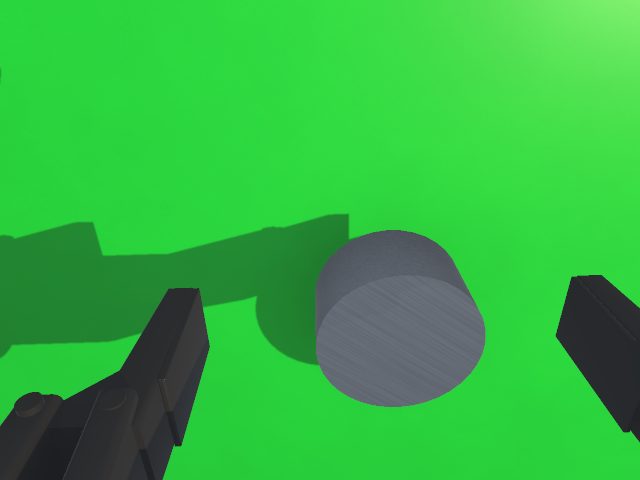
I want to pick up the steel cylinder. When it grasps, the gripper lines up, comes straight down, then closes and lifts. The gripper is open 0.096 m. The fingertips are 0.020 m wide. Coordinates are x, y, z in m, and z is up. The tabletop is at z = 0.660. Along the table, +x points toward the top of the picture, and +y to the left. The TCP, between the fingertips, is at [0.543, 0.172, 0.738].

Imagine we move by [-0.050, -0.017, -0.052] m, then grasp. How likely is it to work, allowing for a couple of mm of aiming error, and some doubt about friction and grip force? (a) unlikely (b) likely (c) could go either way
b

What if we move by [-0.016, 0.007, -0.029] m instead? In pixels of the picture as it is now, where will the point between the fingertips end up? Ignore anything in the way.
[348, 297]

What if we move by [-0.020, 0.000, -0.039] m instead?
[364, 292]
